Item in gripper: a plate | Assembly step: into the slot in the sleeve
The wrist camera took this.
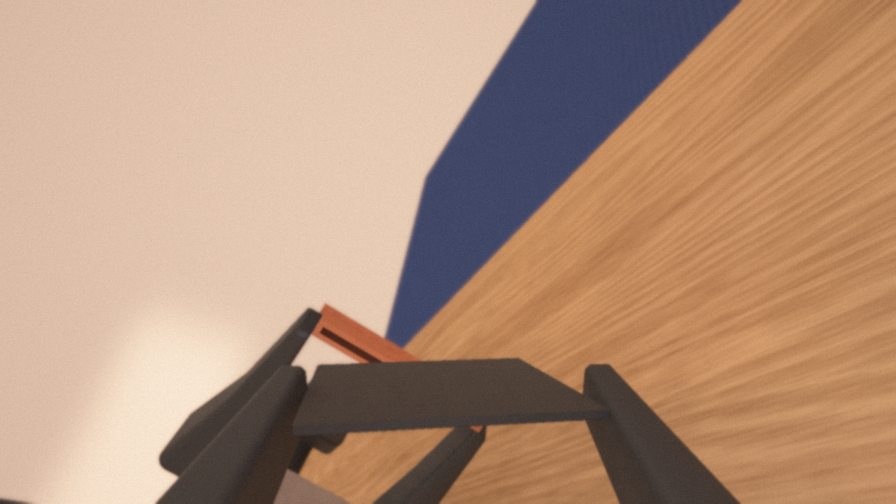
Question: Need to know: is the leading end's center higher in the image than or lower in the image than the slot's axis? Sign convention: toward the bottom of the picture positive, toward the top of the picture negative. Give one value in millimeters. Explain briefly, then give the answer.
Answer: Leading end at (420, 364), slot at (402, 377)
Gap along the axis ≈ 16.7 mm
Pushed straight in, it lands at (414, 355)
Its miss has a component of 21.8 px toward the top of the picture
Scale that way ≈ 2.74 px/mm
Offset = 21.8 / 2.74 = 8.0 mm
So: -8.0
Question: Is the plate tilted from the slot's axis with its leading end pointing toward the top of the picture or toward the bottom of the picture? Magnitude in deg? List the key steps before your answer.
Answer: Leading end at (420, 364)
50 mm back along its center line: (444, 400)
If it were straight, that would be at (448, 404)
The difference has a component of 3.8 px toward the top of the picture
At about 4.1 px/mm, that's 3.8 / 4.1 = 0.9 mm
Its back end leans asin(0.9 / 50) = 1° that way, so its leading end points toward the bottom of the picture
So: 1° down
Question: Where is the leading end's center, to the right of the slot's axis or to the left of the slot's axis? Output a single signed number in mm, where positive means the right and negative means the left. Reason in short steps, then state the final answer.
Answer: Leading end at (420, 364), slot at (402, 377)
Gap along the axis ≈ 16.7 mm
Pushed straight in, it lands at (414, 355)
Its miss has a component of 12.5 px to the right
Scale that way ≈ 2.73 px/mm
Offset = 12.5 / 2.73 = 4.6 mm
So: 4.6
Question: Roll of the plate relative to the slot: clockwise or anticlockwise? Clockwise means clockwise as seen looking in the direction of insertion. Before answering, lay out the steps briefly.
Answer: Across its leading end, its midline runs from (319, 367) to (516, 360)
Matched to the slot, that would run from (335, 313) to (502, 412)
So it's rolled about 32° anticlockwise
So: Anticlockwise
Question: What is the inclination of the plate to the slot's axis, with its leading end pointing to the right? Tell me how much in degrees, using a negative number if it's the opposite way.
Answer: 1
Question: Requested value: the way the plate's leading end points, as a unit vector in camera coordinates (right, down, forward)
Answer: [-0.16, 0.02, 0.99]
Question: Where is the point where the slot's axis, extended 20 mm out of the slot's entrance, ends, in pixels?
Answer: (408, 390)
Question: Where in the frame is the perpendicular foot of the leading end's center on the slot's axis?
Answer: (407, 388)
